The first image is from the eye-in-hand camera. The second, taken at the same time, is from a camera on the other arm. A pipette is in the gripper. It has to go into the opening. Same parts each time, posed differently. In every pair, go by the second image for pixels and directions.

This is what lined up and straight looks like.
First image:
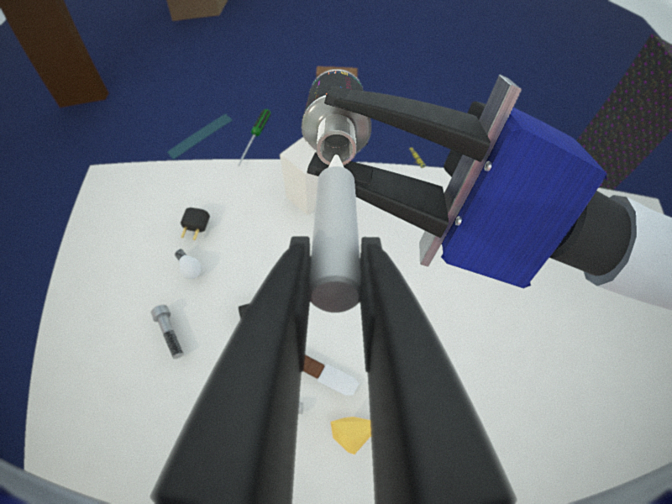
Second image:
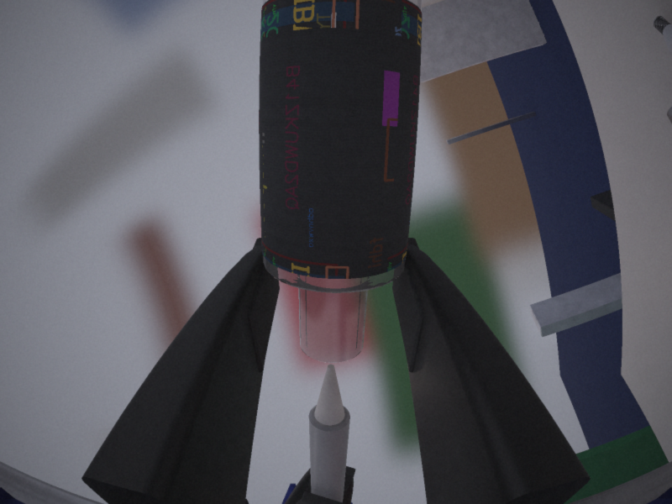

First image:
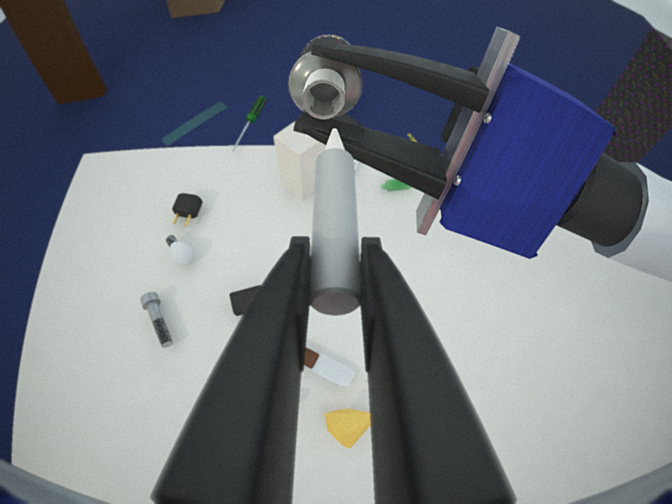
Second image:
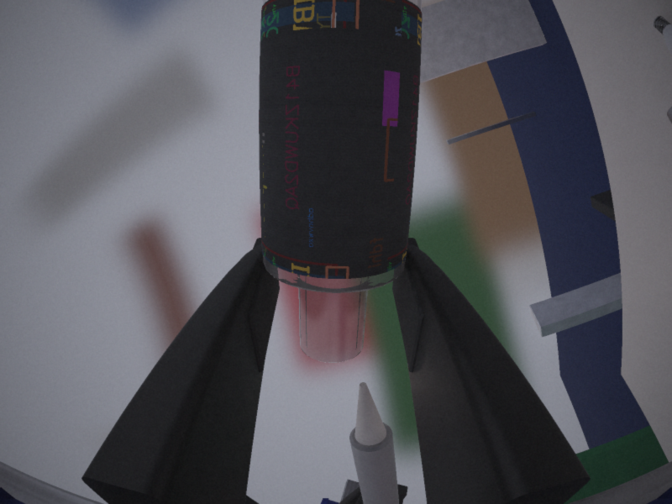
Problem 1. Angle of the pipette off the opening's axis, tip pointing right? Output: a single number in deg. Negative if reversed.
-11
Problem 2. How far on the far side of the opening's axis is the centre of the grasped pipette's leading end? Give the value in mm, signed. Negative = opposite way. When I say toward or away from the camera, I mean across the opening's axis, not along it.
-6.8
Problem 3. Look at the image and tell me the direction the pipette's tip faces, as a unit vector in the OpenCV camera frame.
[-0.16, -0.94, -0.31]

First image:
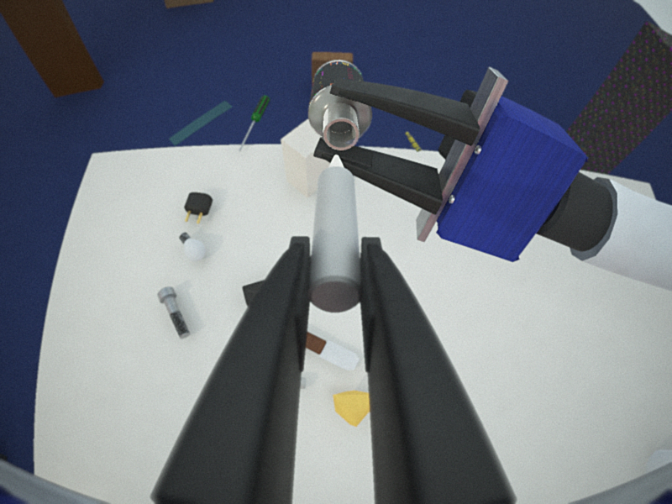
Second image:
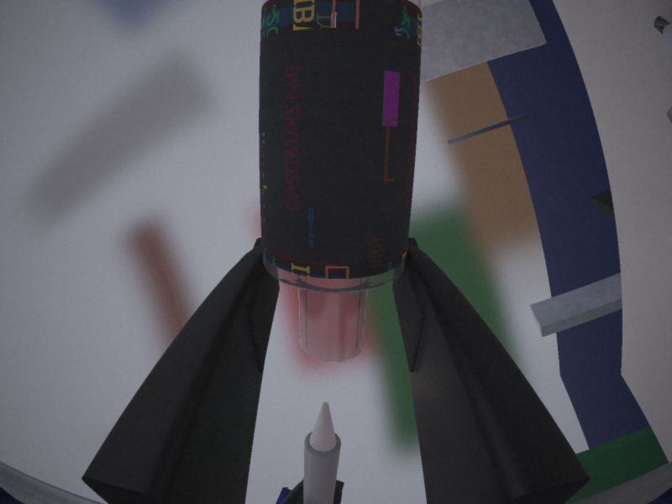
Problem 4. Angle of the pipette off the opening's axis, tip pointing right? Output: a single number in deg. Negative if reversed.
2
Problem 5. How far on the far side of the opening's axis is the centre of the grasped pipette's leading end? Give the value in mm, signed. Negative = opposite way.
3.3
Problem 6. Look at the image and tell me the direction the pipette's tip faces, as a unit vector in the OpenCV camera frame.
[0.07, -0.92, -0.39]

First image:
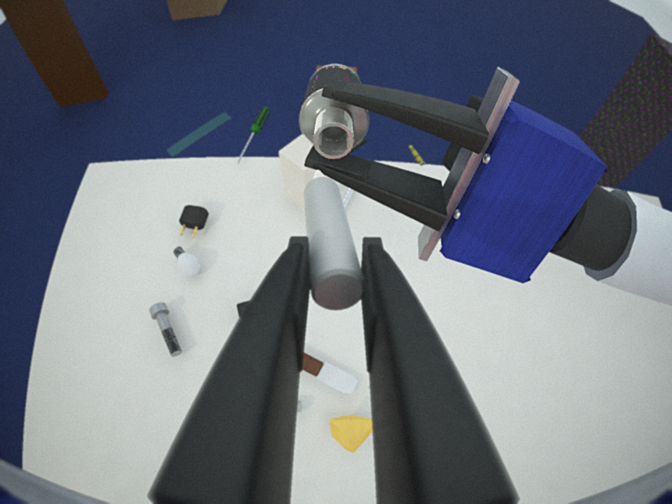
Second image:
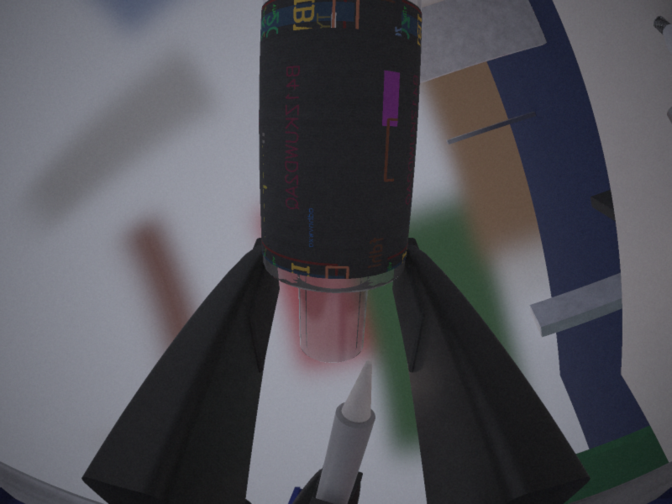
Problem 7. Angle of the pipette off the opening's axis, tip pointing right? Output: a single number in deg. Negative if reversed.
7
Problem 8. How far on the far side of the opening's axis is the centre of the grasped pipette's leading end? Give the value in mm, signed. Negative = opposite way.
4.9
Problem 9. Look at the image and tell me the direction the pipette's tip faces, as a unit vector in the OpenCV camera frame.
[0.16, -0.94, -0.29]

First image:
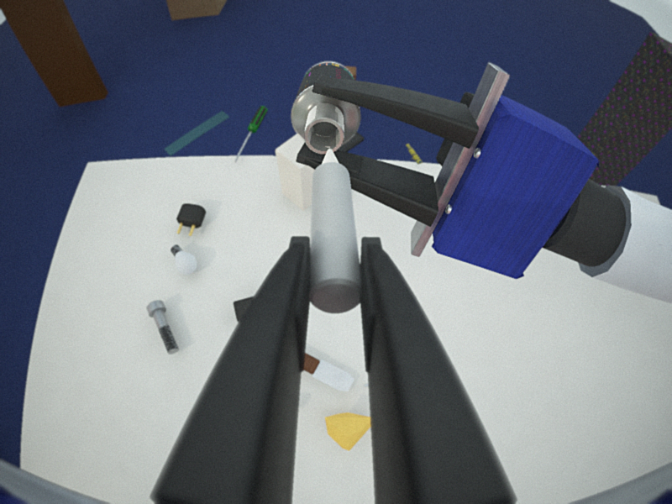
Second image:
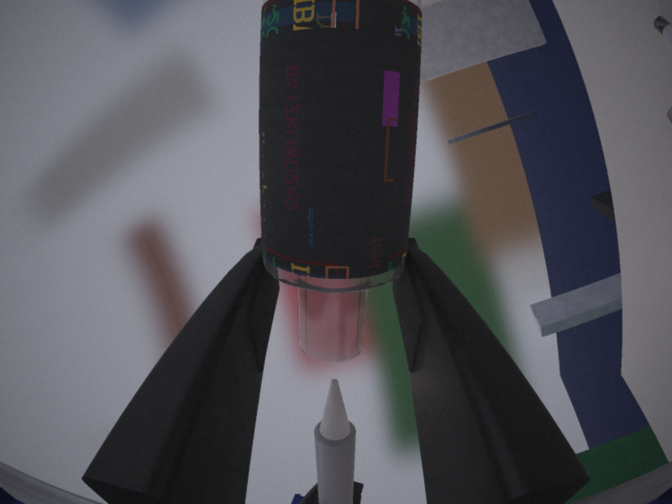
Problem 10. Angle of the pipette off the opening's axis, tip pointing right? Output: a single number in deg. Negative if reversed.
-2
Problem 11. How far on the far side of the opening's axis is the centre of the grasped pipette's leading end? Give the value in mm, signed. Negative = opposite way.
-3.3
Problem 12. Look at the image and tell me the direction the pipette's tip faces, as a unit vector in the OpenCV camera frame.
[-0.01, -0.95, -0.32]
